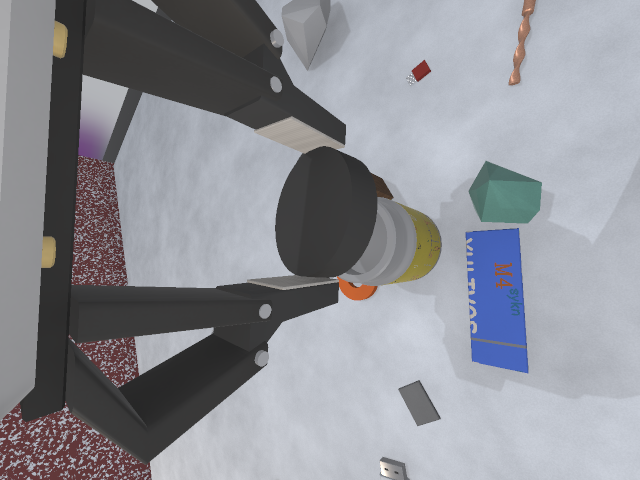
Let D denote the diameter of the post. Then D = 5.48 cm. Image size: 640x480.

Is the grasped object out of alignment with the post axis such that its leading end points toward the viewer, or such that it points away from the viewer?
Toward

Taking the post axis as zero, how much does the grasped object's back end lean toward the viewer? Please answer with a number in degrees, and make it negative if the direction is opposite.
-14

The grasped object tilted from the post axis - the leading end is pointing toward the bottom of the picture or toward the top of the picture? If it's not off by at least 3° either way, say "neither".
neither

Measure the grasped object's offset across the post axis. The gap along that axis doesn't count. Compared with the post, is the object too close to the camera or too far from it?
Too close

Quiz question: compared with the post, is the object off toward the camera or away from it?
Toward it
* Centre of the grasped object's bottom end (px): [330, 216]
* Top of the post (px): [353, 239]
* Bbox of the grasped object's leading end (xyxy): [297, 156, 377, 277]
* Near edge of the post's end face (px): [392, 246]
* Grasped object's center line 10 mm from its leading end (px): [314, 213]
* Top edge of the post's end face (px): [360, 197]
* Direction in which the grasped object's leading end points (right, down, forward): [0.79, 0.13, 0.60]
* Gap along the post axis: 38.5 mm
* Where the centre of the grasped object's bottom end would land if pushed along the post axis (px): [369, 225]
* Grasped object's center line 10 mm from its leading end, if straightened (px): [317, 214]
